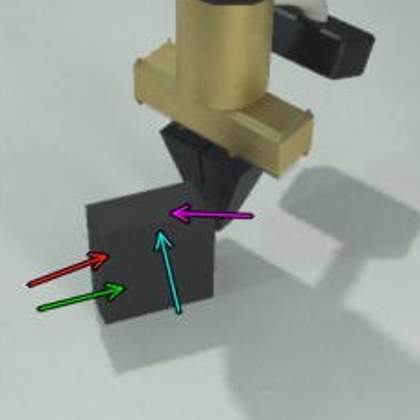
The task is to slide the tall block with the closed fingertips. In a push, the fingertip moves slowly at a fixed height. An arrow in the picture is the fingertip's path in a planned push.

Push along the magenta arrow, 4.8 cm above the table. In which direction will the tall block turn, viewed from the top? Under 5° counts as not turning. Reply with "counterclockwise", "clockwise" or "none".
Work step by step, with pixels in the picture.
The push goes from [250, 216] to [173, 213].
In the picture, it goes mostly left.
The center of mass is at [151, 253]. Projected to the push's height, it's at [151, 236].
The push's line passes above the center of mass.
Pushing left, above the center of mass, turns it counterclockwise.
Answer: counterclockwise
